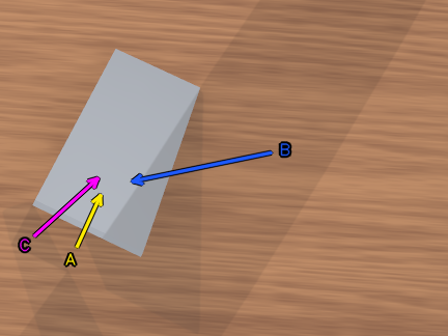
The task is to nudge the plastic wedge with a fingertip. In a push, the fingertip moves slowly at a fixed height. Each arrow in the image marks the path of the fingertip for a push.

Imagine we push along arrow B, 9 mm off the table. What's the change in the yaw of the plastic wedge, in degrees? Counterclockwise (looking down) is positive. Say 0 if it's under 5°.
-16
